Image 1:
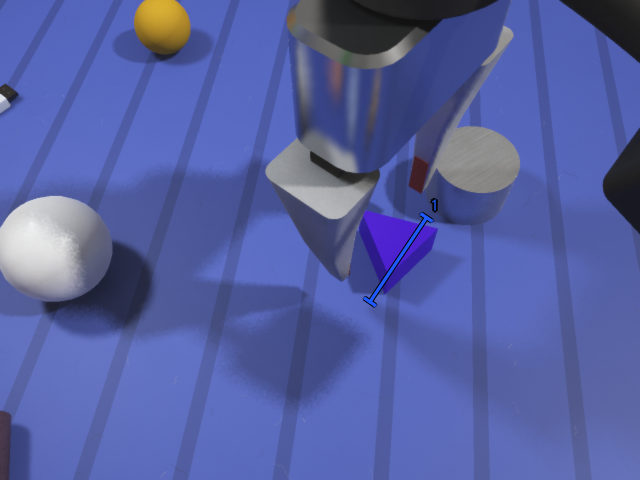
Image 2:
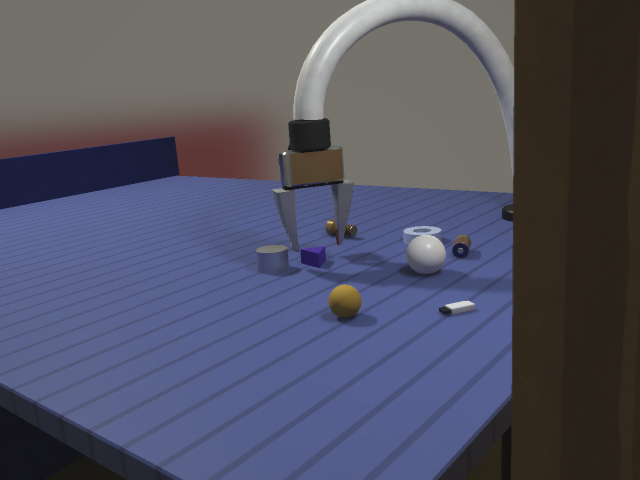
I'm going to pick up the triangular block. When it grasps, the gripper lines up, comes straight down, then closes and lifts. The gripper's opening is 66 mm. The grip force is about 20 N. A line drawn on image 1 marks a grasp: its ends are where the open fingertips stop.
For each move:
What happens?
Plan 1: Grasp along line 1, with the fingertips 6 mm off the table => A finger hits the steel cylinder on the way in.
